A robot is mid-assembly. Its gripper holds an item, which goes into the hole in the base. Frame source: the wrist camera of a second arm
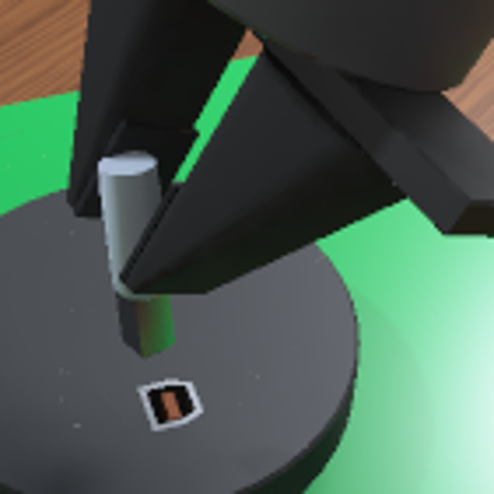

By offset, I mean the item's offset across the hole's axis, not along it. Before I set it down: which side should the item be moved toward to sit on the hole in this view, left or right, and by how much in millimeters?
Right, 4 millimeters

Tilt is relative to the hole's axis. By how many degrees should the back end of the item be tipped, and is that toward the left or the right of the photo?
4.5°, toward the right.

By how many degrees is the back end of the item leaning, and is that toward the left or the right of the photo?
4.5°, toward the left.

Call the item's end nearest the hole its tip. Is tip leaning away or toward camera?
toward

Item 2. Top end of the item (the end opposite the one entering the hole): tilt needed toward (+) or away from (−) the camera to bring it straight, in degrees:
17.5°

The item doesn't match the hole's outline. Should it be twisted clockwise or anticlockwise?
clockwise

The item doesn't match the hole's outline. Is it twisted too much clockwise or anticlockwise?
anticlockwise
